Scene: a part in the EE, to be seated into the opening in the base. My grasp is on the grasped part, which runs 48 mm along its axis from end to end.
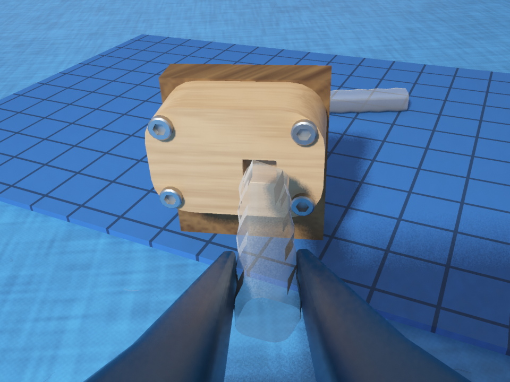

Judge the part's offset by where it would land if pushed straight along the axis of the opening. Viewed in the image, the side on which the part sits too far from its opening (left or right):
Right
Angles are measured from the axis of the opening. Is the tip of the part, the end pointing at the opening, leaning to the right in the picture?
No
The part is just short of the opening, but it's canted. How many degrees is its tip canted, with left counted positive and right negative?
+8.2°
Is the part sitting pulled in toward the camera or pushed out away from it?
Pulled in toward the camera, 7 mm.
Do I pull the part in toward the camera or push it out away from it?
Push it out away from the camera, 7 mm.
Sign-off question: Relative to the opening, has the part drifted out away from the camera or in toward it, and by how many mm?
In toward the camera, 7 mm
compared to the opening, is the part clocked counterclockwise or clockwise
clockwise
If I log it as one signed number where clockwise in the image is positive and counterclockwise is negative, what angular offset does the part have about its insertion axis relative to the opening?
23.1°
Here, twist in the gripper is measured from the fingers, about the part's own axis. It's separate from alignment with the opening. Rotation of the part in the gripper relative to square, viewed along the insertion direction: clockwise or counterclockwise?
Clockwise
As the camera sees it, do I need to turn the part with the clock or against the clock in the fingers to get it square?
against
